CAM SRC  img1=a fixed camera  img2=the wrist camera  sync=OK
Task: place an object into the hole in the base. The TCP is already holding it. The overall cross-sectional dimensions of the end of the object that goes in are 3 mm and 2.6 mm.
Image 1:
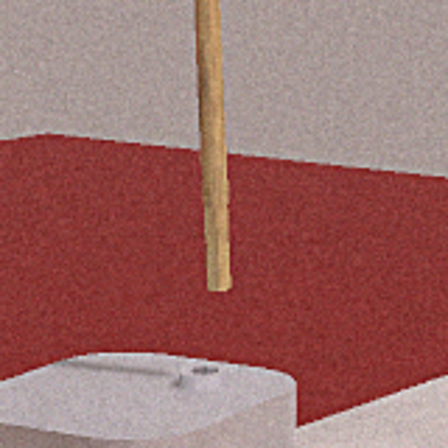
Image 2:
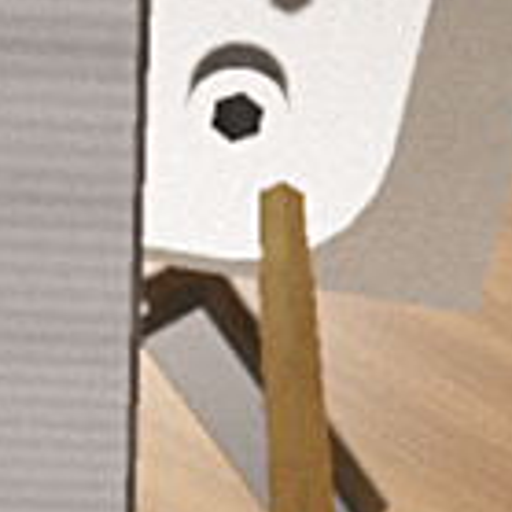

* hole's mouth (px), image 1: (204, 370)
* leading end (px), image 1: (219, 289)
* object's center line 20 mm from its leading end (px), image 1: (211, 119)
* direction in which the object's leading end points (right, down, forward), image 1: [0.04, 1.00, 0.08]
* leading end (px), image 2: (280, 202)
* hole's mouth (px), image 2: (237, 117)
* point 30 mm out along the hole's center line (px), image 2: (238, 378)
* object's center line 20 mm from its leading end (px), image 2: (292, 372)
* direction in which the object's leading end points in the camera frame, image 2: [0.01, -0.58, 0.82]
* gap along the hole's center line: 0.91 cm
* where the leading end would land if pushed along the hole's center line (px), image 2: (278, 131)
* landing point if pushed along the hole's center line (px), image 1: (219, 366)
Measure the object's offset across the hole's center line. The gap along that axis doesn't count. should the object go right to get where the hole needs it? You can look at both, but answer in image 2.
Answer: no
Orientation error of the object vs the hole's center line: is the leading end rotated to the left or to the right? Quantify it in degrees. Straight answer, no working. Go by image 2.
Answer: 0.7° left
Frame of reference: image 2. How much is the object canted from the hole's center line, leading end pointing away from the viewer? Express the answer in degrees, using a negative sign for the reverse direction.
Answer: 2.1
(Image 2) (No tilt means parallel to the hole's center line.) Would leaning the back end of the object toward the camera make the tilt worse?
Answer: Yes
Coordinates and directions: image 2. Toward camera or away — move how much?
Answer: 1.0 mm toward the camera.
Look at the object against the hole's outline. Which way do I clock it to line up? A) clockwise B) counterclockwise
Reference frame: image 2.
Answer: A
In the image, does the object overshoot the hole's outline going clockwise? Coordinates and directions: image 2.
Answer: No.
